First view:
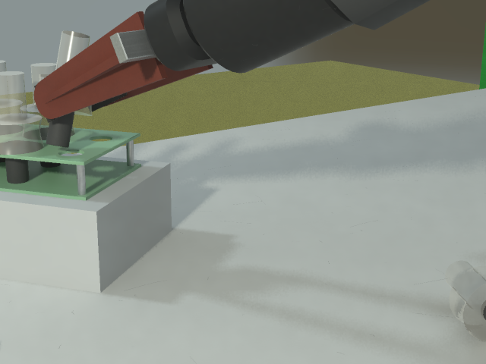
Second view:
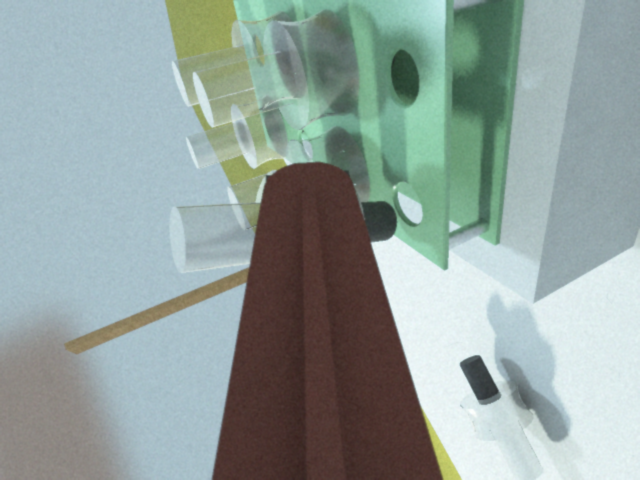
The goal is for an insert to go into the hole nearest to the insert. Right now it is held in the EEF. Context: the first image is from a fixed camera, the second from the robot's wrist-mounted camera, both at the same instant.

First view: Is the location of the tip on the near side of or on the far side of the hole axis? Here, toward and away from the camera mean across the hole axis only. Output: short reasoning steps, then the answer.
The first view: tip at (57, 145), hole at (71, 152)
The second view: tip at (384, 220), hole at (406, 204)
Let g be the gap along the axis, d the offset away from the first view's camera, and s the offset to the right in the first view
s ≈ -8.0 mm
In the first view it looks 4.6 mm out along the axis: 0.97 g + 0.25 d = 4.6
In the second view it looks 2.3 mm across the axis (down is positive): -1.0 d + 0.07 s = 2.3
Solving: g = 5.5 mm, d = -2.9 mm
=> near side

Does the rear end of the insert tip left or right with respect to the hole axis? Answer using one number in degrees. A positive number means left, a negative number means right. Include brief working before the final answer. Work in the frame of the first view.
Tip at (57, 145)
50 mm back along its center line: (71, 64)
If it were straight, that would be at (51, 62)
The difference has a component of 19.2 px right
At about 1.73 px/mm, that's 19.2 / 1.73 = 11.1 mm
Its rear end leans asin(11.1 / 50) = 13° that way, so its tip points left
=> -13

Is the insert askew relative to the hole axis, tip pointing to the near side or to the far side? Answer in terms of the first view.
near side

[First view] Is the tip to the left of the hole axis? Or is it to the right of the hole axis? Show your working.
Tip at (57, 145), hole at (71, 152)
Gap along the axis ≈ 5.5 mm
Pushed straight in, it lands at (57, 154)
Its miss has a component of 13.6 px left
Scale that way ≈ 1.69 px/mm
Offset = 13.6 / 1.69 = 8.0 mm
=> left
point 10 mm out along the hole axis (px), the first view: (70, 136)
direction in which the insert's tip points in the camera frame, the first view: [-0.16, 0.99, -0.01]
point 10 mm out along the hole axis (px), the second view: (380, 214)
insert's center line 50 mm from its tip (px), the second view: (244, 233)
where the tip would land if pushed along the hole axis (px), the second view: (397, 215)

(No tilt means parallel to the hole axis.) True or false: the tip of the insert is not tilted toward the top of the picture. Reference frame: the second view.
True

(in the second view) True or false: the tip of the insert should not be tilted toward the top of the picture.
False

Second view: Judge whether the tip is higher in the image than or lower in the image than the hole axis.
lower

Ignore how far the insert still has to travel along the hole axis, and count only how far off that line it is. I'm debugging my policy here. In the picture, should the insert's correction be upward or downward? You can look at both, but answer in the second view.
Upward
